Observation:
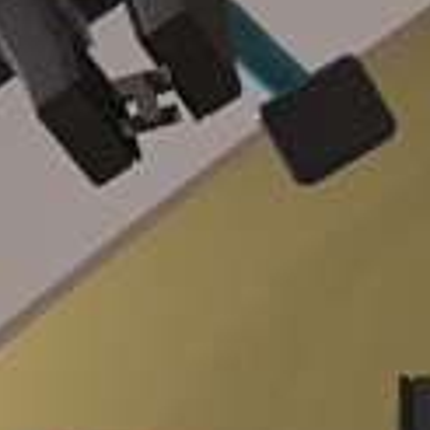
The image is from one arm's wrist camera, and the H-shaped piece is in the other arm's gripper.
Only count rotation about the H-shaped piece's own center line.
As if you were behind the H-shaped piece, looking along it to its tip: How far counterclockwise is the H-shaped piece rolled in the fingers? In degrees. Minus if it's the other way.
18
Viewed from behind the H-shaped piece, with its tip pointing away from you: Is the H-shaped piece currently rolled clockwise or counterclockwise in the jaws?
Counterclockwise
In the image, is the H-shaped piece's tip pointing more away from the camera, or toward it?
Toward
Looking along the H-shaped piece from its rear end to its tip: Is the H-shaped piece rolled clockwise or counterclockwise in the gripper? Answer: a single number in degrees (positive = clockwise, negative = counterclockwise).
-18
